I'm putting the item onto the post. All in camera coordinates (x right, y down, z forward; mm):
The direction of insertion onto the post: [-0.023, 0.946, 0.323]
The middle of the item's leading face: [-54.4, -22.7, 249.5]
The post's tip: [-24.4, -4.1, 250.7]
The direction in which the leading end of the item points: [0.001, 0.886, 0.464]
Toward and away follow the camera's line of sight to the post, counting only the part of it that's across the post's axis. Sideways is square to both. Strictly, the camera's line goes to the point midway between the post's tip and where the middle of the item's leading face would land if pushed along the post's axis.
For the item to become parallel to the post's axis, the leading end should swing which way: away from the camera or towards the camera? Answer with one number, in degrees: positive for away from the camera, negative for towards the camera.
-8
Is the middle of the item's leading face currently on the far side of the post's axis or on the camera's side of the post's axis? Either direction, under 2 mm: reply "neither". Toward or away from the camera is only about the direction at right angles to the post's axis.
Far side
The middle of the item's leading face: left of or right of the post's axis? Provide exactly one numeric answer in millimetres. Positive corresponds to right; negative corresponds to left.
-29.3
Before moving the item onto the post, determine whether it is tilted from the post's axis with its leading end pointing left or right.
Right
